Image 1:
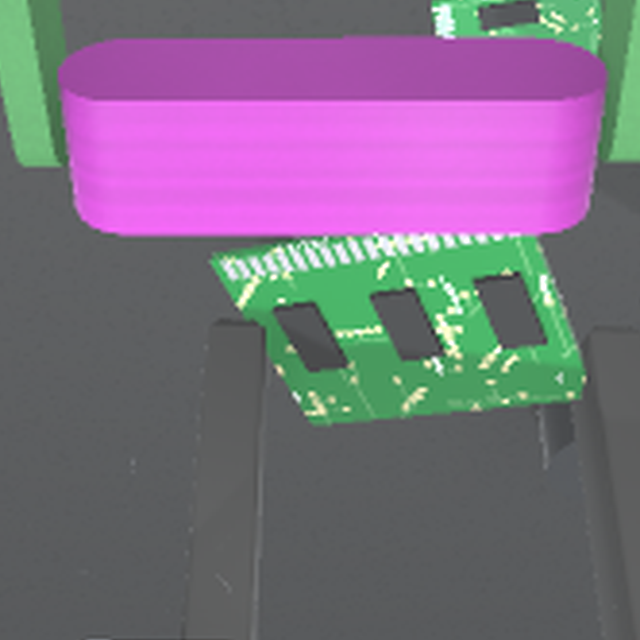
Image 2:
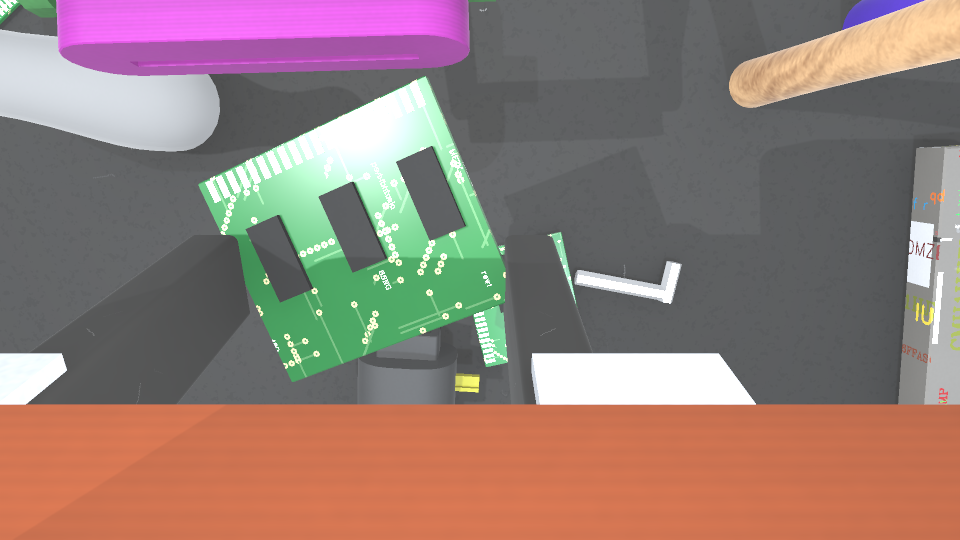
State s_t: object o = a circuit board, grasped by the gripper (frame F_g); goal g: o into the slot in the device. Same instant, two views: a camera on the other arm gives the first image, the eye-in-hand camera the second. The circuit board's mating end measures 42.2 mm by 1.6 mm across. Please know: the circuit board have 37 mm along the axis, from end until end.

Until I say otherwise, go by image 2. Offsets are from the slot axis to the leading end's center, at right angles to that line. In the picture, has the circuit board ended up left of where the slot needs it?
No

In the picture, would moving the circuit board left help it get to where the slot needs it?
Yes

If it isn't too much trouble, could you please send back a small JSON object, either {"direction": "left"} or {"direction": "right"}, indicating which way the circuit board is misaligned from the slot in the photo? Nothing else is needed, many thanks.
{"direction": "right"}

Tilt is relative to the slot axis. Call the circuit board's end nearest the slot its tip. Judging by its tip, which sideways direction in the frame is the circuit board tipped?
Left

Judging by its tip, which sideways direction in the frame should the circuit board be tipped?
Right

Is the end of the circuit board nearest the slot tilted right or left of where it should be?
left

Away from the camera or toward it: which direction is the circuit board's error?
Away from the camera.

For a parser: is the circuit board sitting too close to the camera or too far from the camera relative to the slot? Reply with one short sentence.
It is too far from the camera.

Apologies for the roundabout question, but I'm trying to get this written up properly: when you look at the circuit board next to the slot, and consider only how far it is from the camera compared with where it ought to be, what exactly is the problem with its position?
It's too far from the camera
